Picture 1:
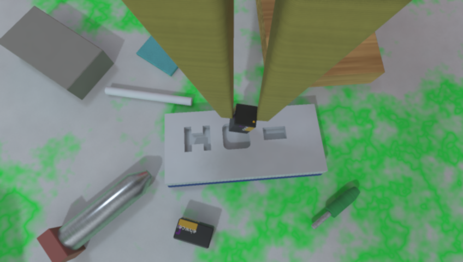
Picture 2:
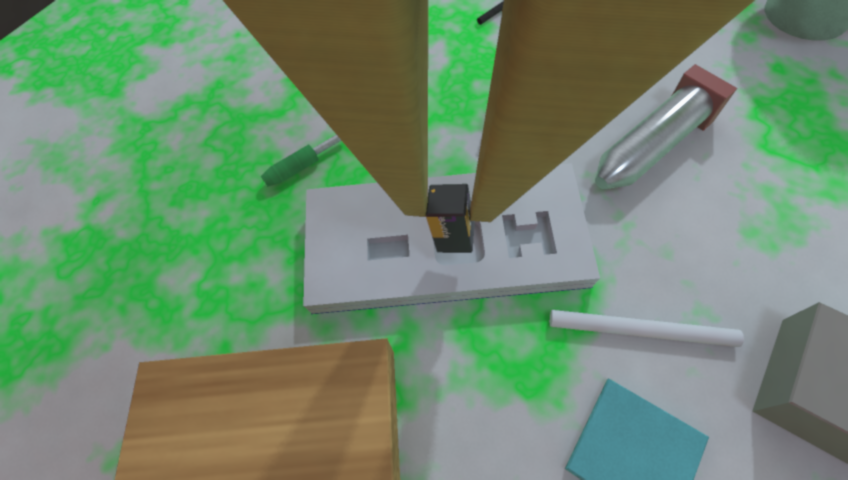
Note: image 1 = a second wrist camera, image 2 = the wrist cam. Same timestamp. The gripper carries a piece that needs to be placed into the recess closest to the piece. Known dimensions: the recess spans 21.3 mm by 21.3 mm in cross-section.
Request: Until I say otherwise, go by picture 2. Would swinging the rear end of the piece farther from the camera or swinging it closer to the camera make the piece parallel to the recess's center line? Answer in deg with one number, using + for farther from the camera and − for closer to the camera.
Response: -8

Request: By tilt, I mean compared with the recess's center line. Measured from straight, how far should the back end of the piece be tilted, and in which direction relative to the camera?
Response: 8°, toward the camera

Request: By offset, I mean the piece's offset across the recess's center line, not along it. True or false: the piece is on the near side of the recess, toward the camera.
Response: True

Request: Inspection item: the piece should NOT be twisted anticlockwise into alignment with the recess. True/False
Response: False

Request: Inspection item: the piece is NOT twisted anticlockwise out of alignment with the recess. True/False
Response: True
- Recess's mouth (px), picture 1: (236, 135)
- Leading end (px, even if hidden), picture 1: (238, 123)
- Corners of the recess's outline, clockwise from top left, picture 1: (221, 123), (248, 122), (251, 147), (223, 149)
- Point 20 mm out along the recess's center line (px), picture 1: (237, 127)
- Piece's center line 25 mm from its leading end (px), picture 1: (245, 115)
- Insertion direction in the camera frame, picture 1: [-0.03, 0.31, 0.95]
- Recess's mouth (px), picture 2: (458, 240)
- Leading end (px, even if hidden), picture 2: (455, 238)
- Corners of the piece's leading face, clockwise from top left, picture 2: (441, 225), (472, 225), (470, 252), (438, 251)
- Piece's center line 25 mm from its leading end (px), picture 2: (447, 200)
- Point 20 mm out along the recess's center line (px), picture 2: (459, 220)
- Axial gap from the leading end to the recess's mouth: 14 mm
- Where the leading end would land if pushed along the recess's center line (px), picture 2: (455, 251)
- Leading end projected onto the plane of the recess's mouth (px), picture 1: (237, 129)

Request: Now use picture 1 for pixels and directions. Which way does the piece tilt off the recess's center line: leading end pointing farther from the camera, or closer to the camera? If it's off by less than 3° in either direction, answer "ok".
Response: Farther

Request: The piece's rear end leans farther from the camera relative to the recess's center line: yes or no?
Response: No
